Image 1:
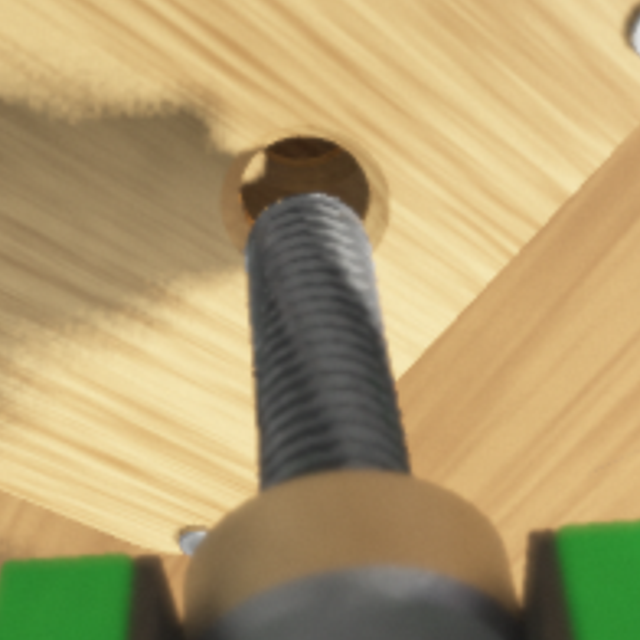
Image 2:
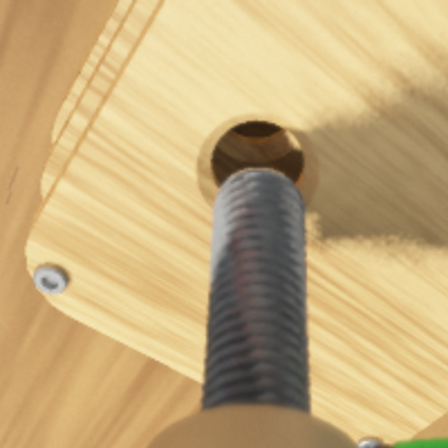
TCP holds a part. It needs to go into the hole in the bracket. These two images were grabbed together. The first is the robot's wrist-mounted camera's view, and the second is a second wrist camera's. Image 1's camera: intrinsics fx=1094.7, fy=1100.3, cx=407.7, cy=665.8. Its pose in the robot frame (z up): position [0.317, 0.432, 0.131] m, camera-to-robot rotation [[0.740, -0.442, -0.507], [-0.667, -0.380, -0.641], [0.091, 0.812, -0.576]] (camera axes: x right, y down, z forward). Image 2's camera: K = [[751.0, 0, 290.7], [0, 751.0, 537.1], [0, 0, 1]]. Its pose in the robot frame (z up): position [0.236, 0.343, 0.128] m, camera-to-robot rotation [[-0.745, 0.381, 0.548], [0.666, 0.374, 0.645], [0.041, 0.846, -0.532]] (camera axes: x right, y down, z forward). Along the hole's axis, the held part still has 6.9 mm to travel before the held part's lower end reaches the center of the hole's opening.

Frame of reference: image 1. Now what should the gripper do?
It's lined up and straight, so guide it straight in.
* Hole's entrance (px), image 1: (306, 208)
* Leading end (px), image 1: (308, 250)
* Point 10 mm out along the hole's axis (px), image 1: (310, 271)
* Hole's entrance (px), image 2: (258, 174)
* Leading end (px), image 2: (259, 207)
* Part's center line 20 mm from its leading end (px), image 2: (257, 318)
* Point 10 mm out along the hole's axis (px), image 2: (259, 221)
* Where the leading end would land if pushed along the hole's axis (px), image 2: (258, 175)
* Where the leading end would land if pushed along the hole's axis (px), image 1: (305, 207)
